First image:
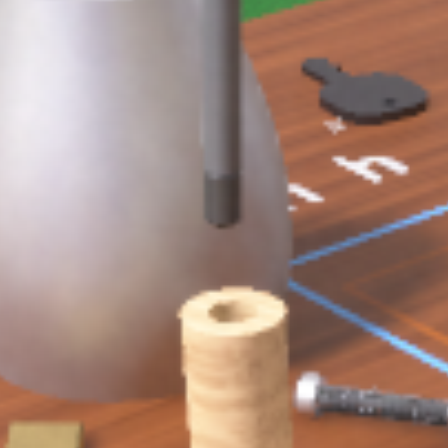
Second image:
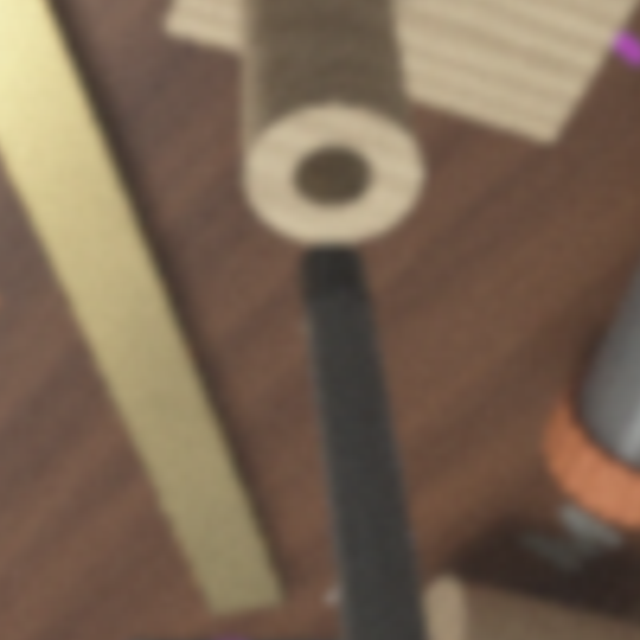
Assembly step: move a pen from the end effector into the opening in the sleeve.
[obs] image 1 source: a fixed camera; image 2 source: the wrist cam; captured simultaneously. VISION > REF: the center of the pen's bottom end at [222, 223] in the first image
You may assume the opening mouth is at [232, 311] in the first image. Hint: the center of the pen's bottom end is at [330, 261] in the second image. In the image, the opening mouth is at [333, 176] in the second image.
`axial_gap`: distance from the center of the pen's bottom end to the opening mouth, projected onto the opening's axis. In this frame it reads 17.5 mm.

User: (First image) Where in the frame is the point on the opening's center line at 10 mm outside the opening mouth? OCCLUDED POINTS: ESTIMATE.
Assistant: [229, 264]
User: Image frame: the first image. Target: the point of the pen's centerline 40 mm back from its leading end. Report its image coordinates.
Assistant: [221, 12]
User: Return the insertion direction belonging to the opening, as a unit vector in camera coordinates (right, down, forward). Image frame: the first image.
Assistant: [-0.02, 0.83, 0.55]
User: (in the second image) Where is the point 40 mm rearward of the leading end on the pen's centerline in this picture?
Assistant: [371, 526]
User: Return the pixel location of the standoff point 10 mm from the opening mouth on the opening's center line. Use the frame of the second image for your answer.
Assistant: [338, 231]
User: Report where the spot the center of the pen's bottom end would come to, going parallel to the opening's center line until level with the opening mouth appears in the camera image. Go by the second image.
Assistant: [322, 163]
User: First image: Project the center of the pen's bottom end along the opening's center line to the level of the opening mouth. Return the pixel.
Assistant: [228, 307]
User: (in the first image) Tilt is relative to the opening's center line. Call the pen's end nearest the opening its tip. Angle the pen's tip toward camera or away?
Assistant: away
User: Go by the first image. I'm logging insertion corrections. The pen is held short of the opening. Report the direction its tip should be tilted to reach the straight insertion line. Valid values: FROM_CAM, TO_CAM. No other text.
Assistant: FROM_CAM
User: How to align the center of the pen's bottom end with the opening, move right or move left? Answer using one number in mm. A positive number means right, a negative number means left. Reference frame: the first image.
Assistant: 0.7
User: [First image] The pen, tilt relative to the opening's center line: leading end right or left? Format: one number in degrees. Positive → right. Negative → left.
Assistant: -3
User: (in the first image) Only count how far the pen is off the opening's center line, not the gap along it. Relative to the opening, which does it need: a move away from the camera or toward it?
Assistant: toward
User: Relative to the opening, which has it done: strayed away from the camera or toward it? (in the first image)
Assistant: away
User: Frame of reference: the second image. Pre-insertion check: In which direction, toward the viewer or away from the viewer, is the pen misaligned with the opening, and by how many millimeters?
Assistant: Toward the viewer, 2.0 mm
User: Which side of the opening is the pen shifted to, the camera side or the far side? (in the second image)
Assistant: The camera side, 2.0 mm.
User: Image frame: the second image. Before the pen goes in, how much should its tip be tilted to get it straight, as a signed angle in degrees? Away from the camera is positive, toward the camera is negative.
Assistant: -5°
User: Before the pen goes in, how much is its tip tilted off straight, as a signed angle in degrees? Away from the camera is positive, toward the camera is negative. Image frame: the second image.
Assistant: +5°
